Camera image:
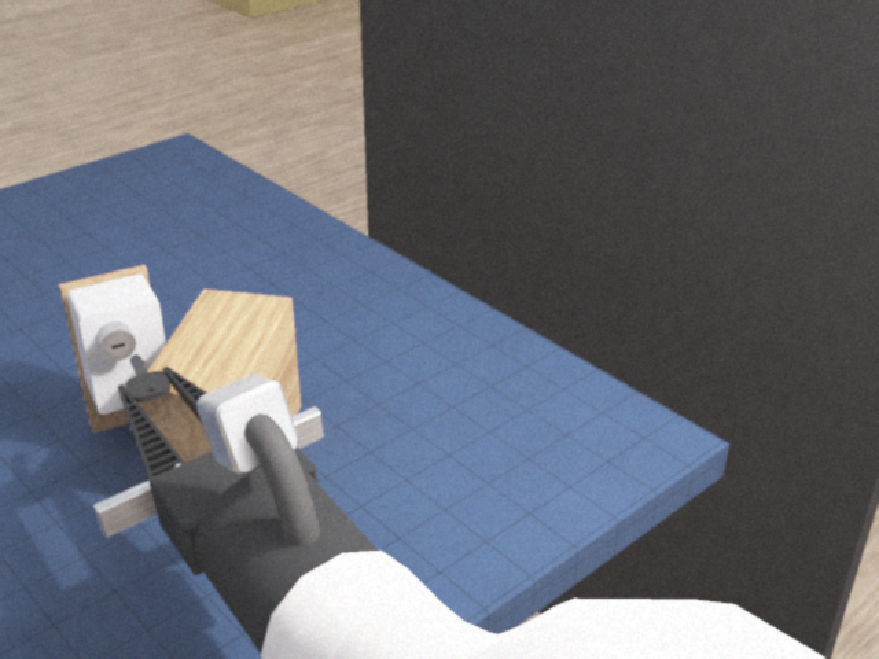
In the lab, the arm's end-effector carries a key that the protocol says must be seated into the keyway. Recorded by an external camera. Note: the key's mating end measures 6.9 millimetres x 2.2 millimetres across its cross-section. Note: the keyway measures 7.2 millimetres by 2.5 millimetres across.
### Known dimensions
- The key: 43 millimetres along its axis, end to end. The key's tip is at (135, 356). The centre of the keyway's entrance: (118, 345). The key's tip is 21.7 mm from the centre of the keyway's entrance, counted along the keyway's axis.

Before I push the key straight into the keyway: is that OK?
No. Swing the key's back end 3 degrees to the far side, pivoting on its tip. Roll it 3 degrees clockwise, as seen from its back end. Shift the key 5.5 mm left and 3.8 mm to the far side. Then slide it straight in.
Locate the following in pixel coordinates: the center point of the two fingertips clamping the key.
(143, 380)
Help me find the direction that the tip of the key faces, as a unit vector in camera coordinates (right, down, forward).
[-0.43, -0.46, 0.77]
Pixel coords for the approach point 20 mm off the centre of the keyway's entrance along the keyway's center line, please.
(127, 364)
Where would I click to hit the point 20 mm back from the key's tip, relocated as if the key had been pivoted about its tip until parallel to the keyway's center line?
(144, 375)
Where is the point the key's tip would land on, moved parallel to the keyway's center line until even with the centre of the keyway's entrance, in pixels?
(125, 336)
